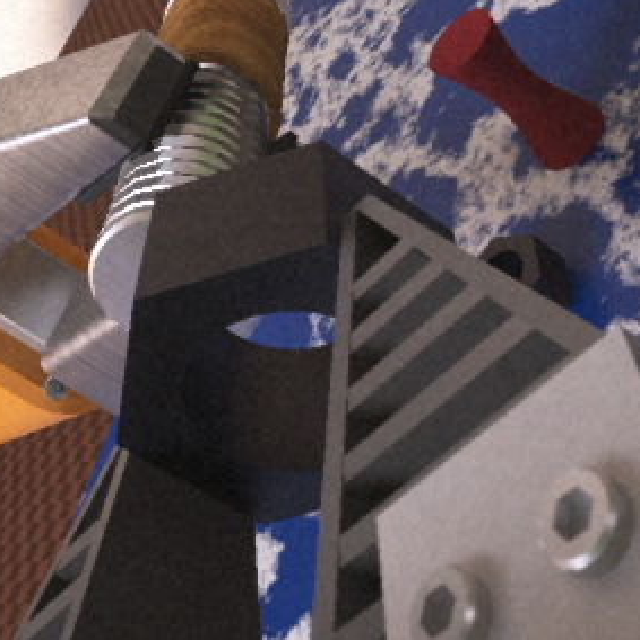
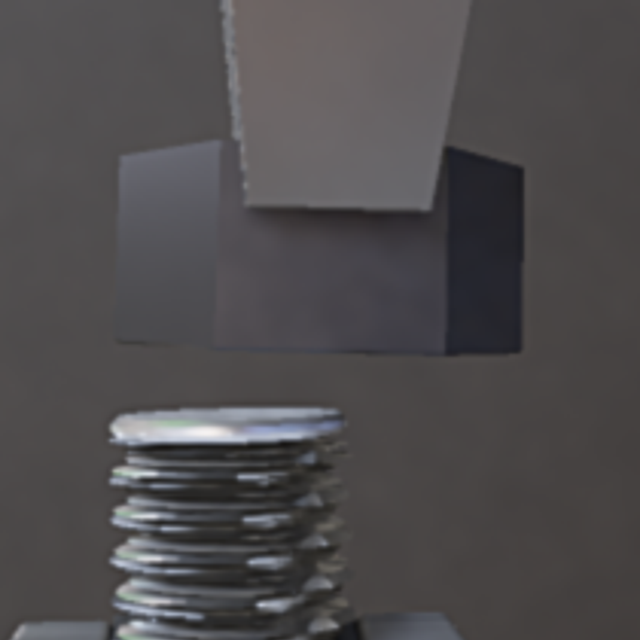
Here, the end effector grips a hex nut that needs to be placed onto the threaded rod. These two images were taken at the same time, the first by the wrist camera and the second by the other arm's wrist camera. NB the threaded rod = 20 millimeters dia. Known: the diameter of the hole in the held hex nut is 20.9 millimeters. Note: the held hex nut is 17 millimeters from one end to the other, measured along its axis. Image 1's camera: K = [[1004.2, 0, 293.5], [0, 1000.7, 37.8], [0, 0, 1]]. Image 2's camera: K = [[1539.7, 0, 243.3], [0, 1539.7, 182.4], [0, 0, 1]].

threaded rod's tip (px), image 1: (169, 282)
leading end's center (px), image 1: (292, 278)
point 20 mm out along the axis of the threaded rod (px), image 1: (140, 409)
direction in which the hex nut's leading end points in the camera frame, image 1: [0.00, -0.45, 0.89]
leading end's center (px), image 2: (318, 348)
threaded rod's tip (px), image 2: (228, 414)
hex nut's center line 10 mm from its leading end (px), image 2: (320, 238)
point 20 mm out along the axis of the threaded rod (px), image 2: (223, 170)
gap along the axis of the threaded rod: 5.0 mm
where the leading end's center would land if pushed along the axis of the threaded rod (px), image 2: (319, 404)
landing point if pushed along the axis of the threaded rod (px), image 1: (293, 250)

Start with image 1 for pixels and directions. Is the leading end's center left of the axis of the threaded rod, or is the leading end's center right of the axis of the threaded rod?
right

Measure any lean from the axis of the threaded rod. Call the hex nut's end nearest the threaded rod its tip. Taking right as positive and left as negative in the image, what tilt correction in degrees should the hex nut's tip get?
2°

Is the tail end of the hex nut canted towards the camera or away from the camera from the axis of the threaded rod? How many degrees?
away, 2 deg

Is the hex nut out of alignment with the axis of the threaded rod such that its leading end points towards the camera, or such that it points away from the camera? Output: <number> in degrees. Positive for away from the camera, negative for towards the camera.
-2

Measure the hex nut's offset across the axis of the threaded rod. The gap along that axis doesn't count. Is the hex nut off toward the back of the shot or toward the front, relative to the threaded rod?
Toward the front

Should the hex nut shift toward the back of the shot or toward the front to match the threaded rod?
Toward the back

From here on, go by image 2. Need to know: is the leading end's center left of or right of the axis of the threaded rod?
right

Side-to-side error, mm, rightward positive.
7.8 mm
